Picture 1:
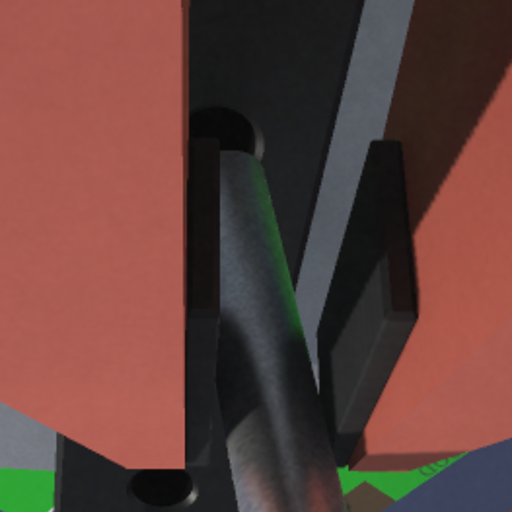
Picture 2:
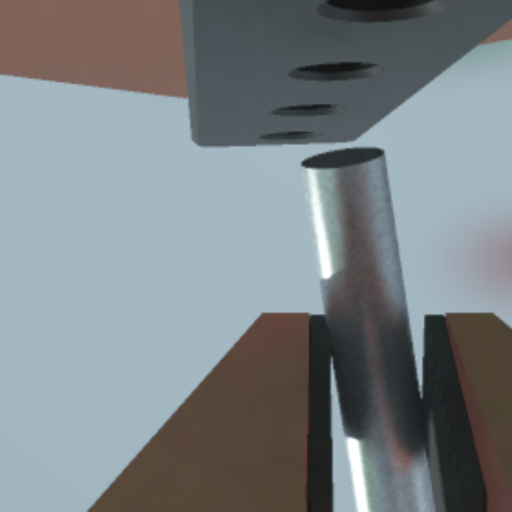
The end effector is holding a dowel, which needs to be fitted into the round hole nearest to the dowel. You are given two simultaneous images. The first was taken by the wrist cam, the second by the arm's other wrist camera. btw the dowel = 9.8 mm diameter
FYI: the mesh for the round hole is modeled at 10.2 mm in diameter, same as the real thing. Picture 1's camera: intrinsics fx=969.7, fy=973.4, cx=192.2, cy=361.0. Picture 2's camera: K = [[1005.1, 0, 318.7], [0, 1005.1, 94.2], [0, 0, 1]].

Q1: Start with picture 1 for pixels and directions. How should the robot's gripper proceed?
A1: Tilt the dowel's rear end 4 degrees left and 18 degrees closer to the camera, pivoting on its tip. Shift the dowel 1.3 mm farther from the camera. Then slide it straight in.
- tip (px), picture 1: (222, 180)
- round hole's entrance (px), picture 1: (215, 148)
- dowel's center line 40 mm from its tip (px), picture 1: (290, 501)
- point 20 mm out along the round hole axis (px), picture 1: (226, 238)
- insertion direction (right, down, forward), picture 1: [-0.04, -0.65, 0.76]
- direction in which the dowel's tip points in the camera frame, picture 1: [-0.14, -0.84, 0.52]
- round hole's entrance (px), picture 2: (337, 72)
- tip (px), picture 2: (342, 157)
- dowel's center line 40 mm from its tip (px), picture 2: (391, 477)
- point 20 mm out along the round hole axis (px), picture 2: (345, 243)
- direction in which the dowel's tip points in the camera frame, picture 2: [-0.15, -0.98, -0.15]
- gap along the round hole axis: 10.3 mm
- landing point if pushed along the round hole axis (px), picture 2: (338, 70)
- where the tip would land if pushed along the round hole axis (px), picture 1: (216, 138)
